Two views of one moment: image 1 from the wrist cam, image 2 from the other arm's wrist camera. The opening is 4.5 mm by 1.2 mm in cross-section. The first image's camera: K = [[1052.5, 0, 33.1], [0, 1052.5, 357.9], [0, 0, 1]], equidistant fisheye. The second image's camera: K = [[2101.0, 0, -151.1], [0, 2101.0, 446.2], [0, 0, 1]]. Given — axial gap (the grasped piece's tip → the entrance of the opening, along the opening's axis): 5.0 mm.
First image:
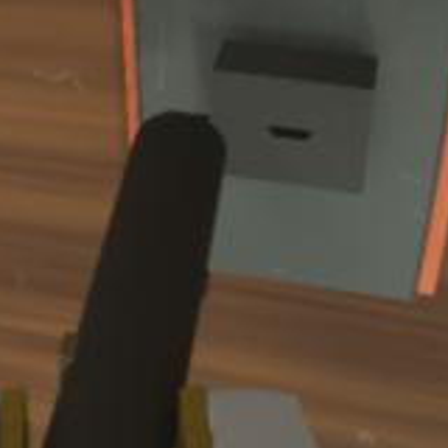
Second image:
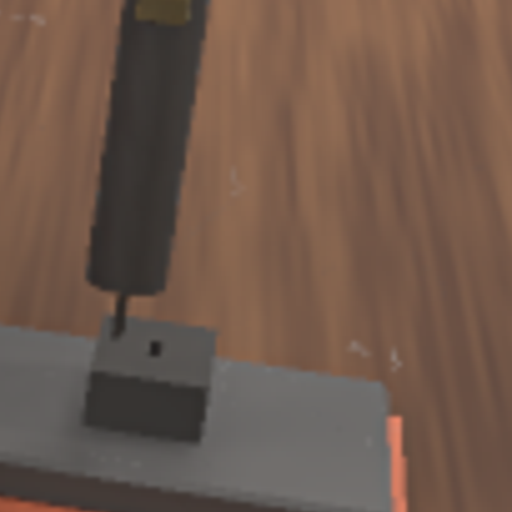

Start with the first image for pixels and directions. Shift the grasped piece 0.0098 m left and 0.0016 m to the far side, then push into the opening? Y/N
No. That move goes the wrong way. Tilt the grasped piece's rear end 5° left, pivoting on its tip. Move the grasped piece 0.0098 m right and 0.0016 m to the far side. Then push it straight in.
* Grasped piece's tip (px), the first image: [187, 117]
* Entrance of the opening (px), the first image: [289, 133]
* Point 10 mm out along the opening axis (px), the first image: [275, 193]
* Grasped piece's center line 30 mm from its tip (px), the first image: [134, 342]
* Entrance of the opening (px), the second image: [155, 349]
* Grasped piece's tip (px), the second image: [117, 333]
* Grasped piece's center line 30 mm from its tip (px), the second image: [161, 35]
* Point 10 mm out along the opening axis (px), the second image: [169, 260]
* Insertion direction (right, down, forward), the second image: [-0.07, 0.89, 0.46]
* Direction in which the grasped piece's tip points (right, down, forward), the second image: [-0.09, 0.92, 0.38]
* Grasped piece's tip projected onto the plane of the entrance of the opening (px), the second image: [111, 379]
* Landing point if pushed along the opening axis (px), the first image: [197, 89]
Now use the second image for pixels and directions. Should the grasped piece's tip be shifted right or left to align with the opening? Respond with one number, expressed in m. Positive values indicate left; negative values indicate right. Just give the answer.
-0.0040
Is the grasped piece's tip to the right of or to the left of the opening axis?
Left
